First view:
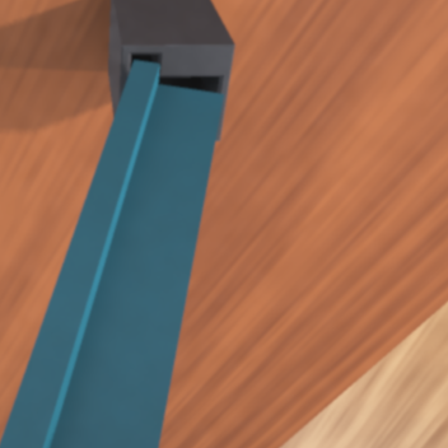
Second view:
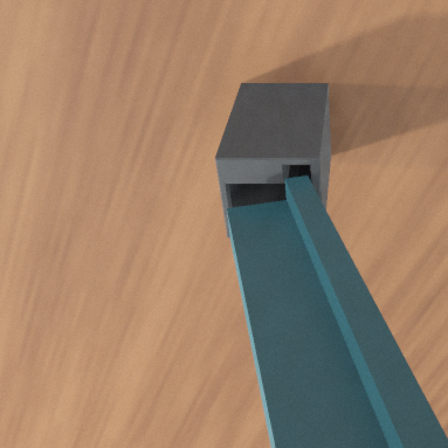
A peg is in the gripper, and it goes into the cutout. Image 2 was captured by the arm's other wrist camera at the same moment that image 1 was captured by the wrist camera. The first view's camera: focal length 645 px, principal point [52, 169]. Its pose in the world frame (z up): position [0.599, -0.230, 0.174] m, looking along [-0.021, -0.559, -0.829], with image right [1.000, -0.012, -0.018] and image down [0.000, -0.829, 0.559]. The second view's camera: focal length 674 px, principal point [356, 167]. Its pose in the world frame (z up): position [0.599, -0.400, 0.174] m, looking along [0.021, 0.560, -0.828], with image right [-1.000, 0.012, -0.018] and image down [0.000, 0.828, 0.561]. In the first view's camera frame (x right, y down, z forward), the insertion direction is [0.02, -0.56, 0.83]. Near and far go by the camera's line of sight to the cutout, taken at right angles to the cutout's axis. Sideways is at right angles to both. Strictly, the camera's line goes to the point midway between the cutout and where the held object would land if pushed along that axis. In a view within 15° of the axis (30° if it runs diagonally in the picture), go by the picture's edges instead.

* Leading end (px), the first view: [176, 99]
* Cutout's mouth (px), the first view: [173, 96]
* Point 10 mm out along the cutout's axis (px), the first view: [179, 117]
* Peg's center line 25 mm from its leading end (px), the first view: [156, 178]
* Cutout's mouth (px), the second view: [271, 200]
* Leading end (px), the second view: [269, 216]
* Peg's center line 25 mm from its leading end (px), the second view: [285, 265]
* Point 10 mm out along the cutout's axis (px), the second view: [266, 226]
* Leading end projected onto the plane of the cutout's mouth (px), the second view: [271, 205]
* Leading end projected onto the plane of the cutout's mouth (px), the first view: [174, 90]
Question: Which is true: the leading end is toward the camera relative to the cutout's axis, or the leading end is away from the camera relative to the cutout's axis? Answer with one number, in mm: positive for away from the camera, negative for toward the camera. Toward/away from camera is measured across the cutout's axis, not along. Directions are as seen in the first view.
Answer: -1
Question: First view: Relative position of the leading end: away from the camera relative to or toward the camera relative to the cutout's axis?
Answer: Toward
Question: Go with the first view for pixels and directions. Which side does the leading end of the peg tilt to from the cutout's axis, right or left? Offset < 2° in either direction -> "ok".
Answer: Right
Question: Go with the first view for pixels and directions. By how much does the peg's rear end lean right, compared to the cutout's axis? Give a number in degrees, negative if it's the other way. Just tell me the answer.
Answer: -19
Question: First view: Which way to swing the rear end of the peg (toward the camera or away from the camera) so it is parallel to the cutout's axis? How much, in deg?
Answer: 7° toward
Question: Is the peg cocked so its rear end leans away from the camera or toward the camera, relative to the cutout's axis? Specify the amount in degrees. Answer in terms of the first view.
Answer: 7° away
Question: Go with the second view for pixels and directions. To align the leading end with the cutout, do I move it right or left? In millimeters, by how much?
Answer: 0 mm
